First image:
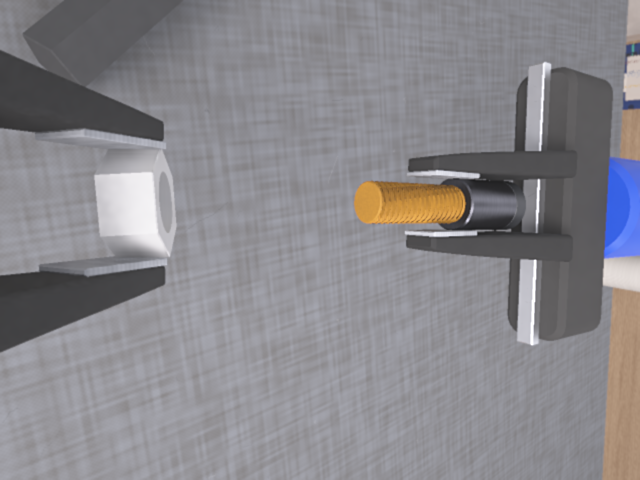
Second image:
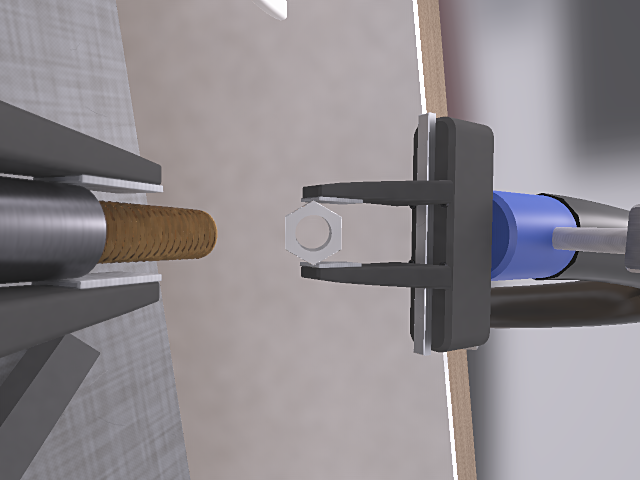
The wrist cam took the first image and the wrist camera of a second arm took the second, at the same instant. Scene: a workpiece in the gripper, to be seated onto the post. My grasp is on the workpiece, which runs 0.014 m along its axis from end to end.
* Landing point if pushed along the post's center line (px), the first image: (375, 206)
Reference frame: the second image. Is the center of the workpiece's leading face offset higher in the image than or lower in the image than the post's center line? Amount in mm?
1.5 mm higher
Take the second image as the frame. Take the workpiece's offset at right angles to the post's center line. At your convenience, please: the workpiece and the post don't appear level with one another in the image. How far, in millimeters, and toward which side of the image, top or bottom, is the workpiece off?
Toward the top, 1.5 mm
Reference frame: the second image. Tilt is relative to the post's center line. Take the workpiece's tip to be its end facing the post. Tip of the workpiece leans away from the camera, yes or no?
No
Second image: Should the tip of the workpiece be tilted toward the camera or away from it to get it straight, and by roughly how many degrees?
Away from the camera, 29°
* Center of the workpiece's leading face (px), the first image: (165, 202)
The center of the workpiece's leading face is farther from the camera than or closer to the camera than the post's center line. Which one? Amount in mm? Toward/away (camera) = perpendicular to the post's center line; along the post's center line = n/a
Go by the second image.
5.0 mm closer
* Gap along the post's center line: 74.4 mm
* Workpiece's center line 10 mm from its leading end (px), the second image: (312, 231)
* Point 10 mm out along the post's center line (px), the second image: (217, 234)
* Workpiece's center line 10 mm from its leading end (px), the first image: (127, 204)
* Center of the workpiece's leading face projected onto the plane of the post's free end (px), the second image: (211, 229)
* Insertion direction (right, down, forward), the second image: [-0.42, 0.00, -0.91]
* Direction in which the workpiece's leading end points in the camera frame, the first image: [0.99, -0.06, 0.10]
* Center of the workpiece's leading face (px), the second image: (313, 233)
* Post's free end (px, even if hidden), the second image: (198, 234)
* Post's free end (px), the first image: (366, 202)
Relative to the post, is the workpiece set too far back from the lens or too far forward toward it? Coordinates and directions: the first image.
Too far forward toward the lens, 5.0 mm.
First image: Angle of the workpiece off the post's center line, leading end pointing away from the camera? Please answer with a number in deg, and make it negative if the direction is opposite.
-29
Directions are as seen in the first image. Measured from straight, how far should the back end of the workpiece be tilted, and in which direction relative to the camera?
29°, toward the camera
